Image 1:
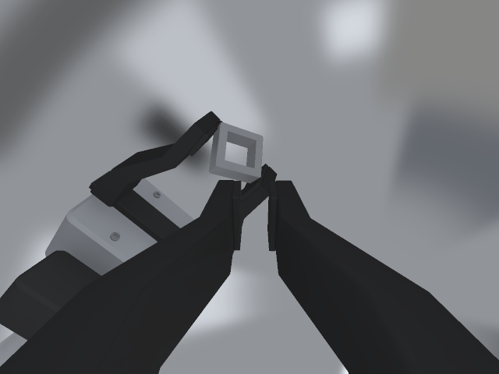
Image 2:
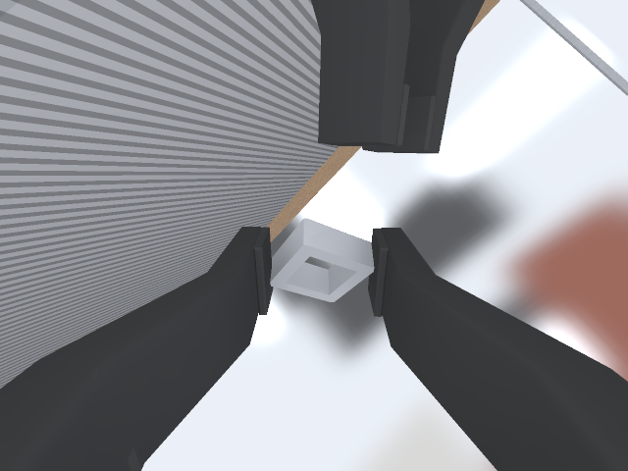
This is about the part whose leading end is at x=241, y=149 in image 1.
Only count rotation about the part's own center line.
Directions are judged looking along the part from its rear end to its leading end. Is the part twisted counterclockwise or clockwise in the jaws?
clockwise
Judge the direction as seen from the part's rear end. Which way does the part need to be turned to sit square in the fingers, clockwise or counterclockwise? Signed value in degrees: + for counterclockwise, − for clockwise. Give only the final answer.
+30
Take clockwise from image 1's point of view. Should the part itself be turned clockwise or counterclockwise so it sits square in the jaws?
clockwise
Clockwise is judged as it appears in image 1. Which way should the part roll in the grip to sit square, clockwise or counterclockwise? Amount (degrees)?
clockwise, 30°
